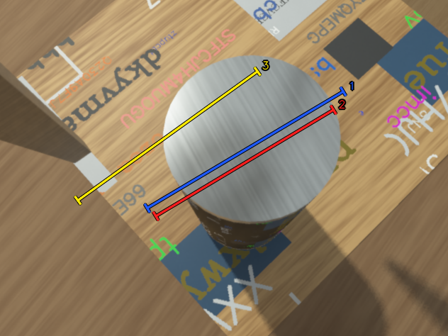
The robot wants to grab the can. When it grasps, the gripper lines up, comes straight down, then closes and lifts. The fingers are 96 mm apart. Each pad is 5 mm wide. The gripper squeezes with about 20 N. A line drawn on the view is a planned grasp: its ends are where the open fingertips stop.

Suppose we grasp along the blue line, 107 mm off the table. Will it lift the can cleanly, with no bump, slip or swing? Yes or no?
Yes
